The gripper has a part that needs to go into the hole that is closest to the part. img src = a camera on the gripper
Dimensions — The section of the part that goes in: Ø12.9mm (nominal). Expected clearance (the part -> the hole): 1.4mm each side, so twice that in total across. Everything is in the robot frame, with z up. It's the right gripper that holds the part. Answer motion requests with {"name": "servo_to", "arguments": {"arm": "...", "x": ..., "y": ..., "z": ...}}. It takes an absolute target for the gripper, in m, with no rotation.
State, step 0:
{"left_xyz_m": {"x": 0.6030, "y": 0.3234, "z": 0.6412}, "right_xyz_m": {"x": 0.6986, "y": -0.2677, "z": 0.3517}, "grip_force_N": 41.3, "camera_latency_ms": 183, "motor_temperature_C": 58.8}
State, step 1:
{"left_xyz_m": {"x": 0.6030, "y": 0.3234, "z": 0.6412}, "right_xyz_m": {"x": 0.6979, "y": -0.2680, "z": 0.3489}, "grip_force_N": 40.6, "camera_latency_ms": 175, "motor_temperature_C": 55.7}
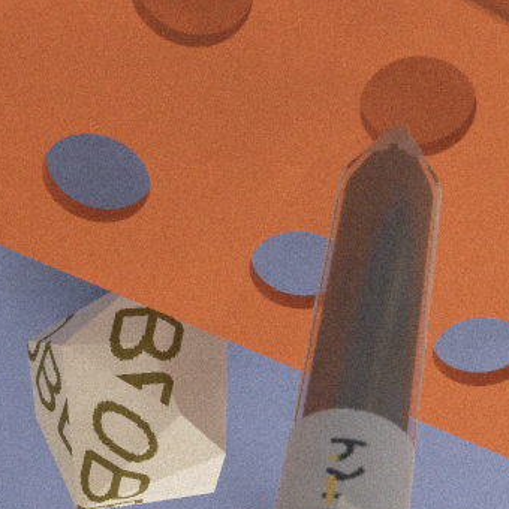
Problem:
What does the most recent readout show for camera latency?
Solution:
175 ms
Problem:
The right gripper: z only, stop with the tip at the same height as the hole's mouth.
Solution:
{"name": "servo_to", "arguments": {"arm": "right", "x": 0.6979, "y": -0.2680, "z": 0.3416}}
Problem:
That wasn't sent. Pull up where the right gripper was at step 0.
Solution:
{"x": 0.6986, "y": -0.2677, "z": 0.3517}
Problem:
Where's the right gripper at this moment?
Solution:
{"x": 0.6979, "y": -0.2680, "z": 0.3489}
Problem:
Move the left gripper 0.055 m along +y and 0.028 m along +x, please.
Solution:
{"name": "servo_to", "arguments": {"arm": "left", "x": 0.6310, "y": 0.3784, "z": 0.6412}}
